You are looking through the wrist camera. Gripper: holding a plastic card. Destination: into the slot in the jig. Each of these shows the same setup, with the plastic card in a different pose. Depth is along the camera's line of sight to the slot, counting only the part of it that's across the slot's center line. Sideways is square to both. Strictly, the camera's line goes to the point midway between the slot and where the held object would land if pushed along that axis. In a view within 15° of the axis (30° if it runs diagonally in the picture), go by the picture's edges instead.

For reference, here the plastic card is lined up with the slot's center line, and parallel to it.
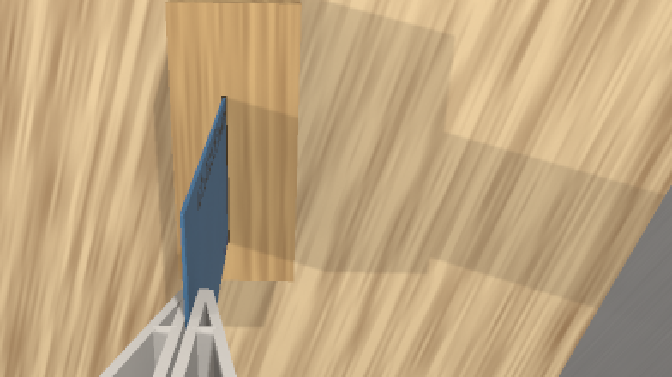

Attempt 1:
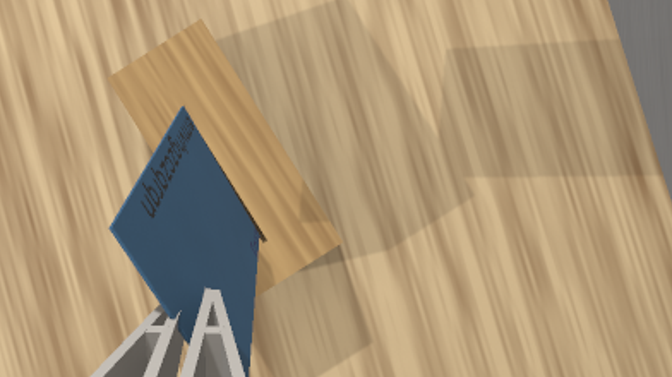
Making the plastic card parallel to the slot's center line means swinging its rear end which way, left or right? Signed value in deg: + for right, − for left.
-1

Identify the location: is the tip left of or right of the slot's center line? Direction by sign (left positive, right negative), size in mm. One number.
-0.4

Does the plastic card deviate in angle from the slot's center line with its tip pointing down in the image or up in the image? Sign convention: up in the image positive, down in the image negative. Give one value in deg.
22
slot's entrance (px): (226, 179)

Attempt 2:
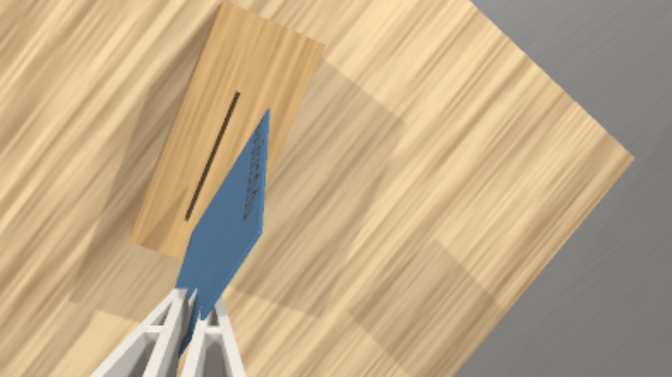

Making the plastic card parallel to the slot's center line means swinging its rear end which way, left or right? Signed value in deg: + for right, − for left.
9

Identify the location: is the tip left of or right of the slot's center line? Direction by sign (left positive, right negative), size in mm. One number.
-4.7

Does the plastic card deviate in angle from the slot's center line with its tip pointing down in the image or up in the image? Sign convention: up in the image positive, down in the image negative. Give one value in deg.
10
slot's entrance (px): (211, 157)

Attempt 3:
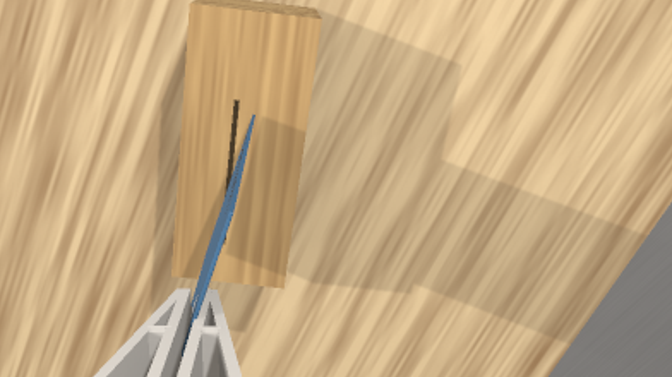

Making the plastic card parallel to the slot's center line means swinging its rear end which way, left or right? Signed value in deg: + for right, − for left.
1

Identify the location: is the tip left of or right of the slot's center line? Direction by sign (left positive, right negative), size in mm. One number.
-1.0

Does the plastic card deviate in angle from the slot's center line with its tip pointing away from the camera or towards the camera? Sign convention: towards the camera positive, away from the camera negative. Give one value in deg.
-3
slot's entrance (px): (229, 175)

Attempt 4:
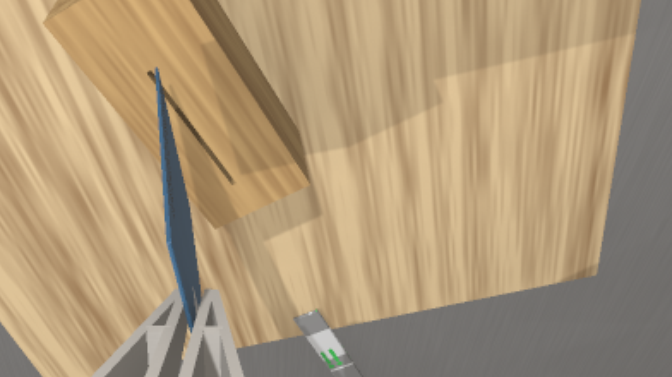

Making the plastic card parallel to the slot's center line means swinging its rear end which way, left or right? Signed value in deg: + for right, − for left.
-6

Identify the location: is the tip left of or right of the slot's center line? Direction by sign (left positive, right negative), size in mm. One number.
6.7

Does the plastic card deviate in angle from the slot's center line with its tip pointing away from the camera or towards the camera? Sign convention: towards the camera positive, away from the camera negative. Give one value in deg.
-5
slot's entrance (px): (194, 132)

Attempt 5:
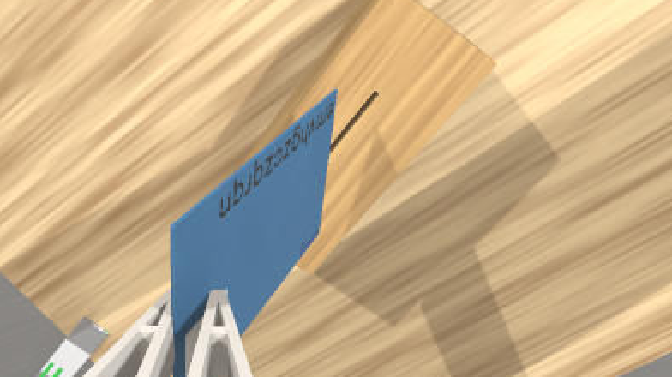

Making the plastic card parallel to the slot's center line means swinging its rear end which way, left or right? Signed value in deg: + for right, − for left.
21

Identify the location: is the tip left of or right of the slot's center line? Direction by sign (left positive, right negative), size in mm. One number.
-0.1

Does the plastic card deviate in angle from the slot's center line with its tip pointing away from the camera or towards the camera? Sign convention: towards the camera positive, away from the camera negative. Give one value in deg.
4
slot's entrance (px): (326, 153)

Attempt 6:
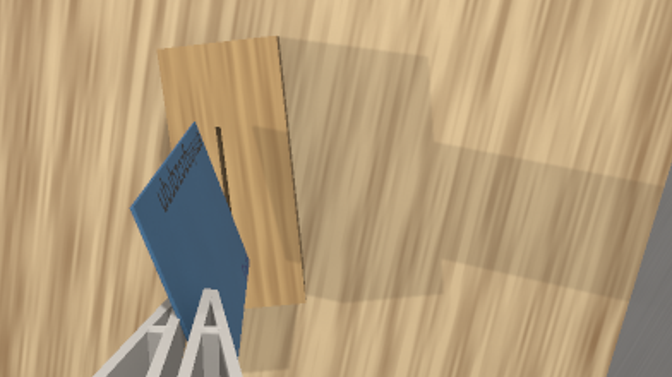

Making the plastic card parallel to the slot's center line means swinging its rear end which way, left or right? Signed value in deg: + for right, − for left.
-3

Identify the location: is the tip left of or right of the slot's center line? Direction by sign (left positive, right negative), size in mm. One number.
2.7

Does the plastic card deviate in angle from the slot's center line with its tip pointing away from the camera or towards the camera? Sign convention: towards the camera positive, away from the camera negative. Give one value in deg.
3
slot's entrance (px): (227, 200)

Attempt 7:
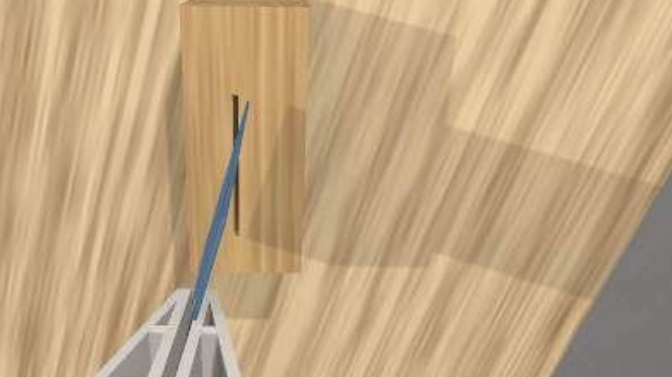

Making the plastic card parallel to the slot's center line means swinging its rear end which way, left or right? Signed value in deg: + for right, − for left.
0

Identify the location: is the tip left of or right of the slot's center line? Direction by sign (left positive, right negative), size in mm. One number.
2.7

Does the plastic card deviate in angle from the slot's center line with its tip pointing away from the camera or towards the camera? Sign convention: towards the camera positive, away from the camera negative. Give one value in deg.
0
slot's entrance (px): (236, 168)
